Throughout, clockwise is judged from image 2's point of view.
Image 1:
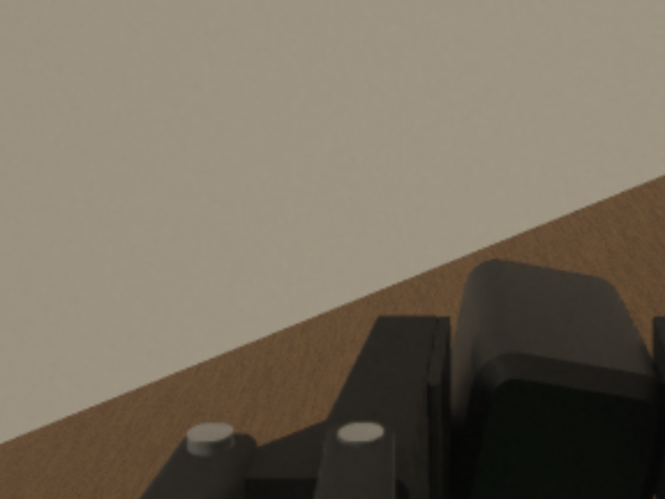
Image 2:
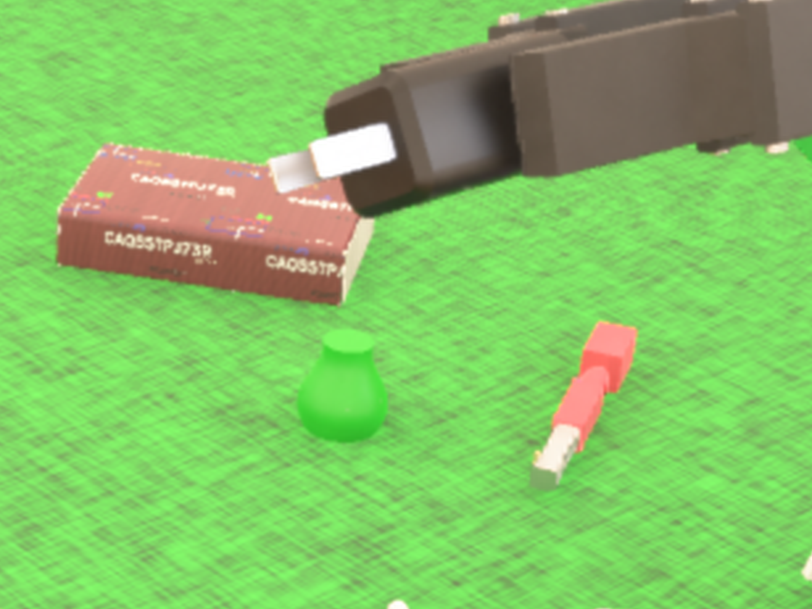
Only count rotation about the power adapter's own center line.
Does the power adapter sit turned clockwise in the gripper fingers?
no
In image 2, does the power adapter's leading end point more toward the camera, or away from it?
toward
